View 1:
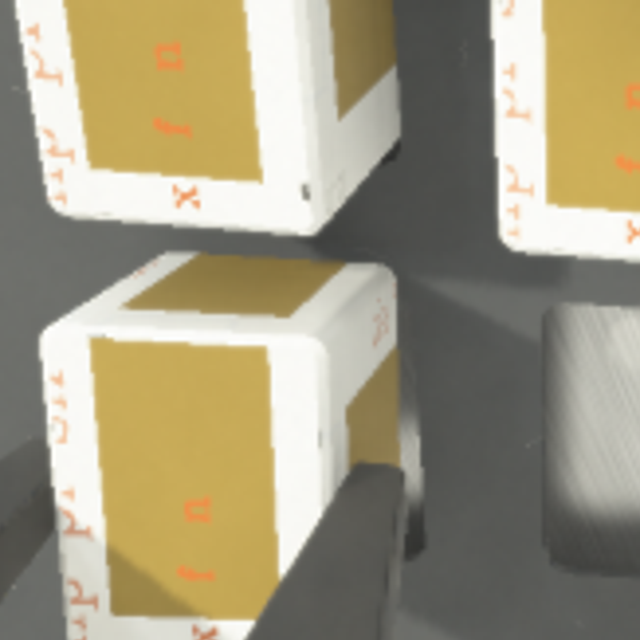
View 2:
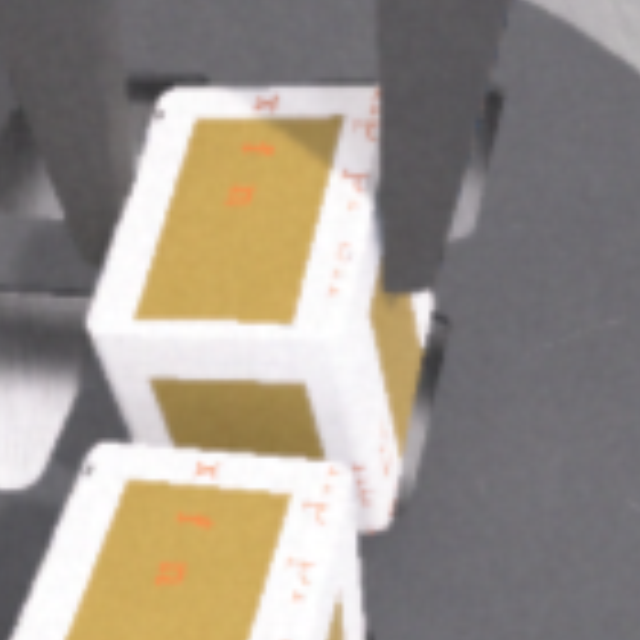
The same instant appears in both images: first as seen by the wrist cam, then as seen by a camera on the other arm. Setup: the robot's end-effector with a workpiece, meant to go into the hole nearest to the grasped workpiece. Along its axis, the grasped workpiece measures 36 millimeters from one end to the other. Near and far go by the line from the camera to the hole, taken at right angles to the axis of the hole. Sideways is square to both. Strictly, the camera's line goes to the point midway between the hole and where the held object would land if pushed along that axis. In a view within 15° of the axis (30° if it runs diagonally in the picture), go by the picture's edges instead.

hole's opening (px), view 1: [298, 425]
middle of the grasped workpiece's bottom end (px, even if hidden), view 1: [284, 403]
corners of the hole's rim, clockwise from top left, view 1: [158, 271], [410, 291], [427, 564], [195, 548]
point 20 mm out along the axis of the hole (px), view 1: [245, 502]
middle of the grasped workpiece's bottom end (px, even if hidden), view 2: [300, 408]
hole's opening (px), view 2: [310, 404]
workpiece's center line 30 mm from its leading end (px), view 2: [254, 240]
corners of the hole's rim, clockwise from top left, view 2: [230, 298], [453, 312], [403, 526], [155, 502]
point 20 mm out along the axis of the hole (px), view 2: [298, 280]
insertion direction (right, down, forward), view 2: [0.12, 0.71, 0.69]
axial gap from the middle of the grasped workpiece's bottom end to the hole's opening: 3.9 mm
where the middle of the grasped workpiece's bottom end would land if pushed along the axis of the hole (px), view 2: [303, 430]
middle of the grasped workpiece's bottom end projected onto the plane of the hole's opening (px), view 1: [294, 389]
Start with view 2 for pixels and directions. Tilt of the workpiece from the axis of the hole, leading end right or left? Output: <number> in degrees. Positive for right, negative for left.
6.1
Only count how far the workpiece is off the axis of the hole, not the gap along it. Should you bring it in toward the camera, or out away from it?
Out away from it
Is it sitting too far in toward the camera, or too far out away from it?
Too far in toward the camera
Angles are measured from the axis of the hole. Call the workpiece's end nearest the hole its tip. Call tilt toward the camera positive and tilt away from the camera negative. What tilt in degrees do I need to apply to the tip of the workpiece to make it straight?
+8.2°
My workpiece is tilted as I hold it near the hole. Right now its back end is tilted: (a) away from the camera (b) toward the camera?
b
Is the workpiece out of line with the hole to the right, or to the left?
left
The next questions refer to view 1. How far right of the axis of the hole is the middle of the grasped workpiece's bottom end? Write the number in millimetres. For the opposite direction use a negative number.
-2.9
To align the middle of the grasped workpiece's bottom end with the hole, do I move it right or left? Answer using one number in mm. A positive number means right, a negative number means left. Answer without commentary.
2.9
